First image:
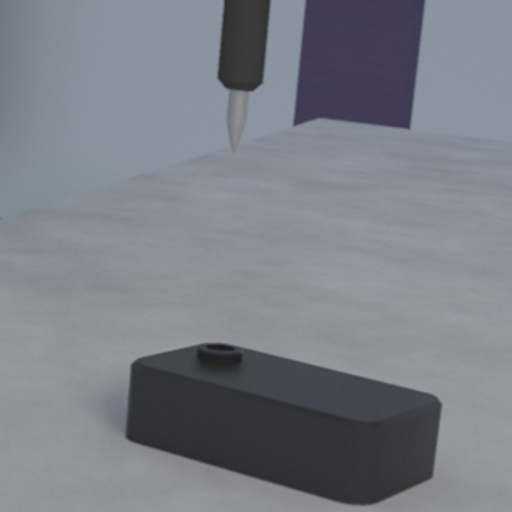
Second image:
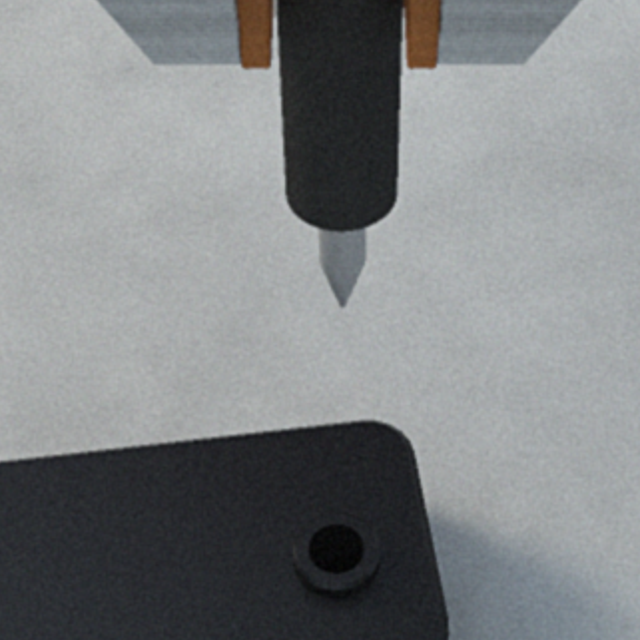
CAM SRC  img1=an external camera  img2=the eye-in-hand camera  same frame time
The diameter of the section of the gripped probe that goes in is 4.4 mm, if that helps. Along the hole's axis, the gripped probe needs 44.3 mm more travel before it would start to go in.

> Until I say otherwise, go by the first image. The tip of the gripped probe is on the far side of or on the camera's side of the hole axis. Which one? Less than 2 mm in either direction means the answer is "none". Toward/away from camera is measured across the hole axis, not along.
none
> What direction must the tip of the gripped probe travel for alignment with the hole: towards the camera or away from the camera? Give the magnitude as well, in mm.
0.6 mm towards
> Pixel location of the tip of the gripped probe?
(233, 152)
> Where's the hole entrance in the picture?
(220, 347)
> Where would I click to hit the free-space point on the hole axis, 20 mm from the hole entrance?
(228, 261)
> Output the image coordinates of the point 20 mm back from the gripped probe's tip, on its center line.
(241, 60)
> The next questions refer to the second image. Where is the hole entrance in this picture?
(336, 548)
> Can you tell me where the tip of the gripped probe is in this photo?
(342, 305)
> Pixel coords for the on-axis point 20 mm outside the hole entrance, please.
(334, 451)
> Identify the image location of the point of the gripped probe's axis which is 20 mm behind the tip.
(341, 156)
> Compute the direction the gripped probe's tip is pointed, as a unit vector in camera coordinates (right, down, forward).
[0.01, 0.72, 0.70]
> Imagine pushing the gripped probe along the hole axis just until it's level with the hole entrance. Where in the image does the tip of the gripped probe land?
(345, 546)
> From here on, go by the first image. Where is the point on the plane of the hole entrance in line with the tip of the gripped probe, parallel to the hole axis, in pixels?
(215, 346)
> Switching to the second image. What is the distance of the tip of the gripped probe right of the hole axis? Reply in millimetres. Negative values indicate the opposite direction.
1.1
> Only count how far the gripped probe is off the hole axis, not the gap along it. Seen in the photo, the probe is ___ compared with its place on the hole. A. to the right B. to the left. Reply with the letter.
A
